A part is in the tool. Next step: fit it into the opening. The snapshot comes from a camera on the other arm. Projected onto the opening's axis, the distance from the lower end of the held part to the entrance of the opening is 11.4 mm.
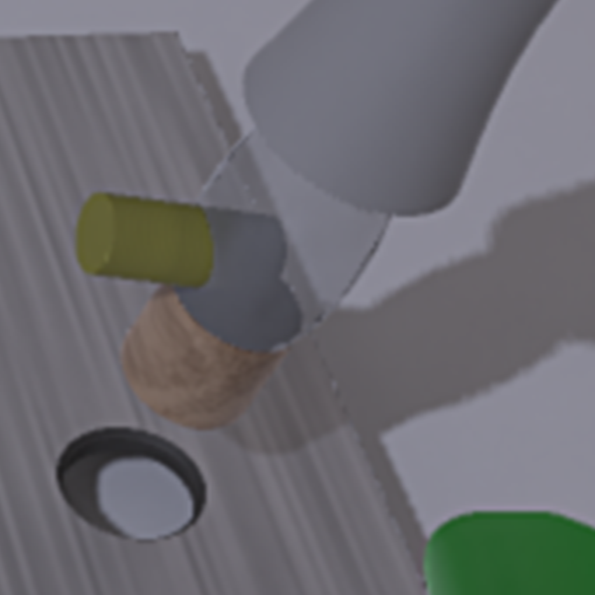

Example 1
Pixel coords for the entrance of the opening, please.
[131, 482]
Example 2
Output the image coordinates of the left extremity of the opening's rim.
[65, 463]
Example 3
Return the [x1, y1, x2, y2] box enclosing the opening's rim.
[64, 432, 198, 534]
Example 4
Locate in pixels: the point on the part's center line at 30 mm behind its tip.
[385, 80]
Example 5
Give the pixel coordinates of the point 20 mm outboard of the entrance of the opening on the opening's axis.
[186, 287]
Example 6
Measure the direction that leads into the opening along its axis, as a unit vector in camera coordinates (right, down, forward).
[-0.11, 0.73, 0.68]
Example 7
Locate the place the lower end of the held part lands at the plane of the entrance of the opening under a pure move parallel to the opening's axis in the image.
[150, 485]
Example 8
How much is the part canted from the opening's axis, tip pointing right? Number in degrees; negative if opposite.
-13.6
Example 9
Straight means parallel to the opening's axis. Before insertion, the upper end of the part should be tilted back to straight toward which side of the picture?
Left
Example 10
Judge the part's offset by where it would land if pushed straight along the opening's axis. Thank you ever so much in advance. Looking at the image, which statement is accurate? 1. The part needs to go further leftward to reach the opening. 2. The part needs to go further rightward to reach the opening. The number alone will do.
1
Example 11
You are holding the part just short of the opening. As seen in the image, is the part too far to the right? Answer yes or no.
Yes
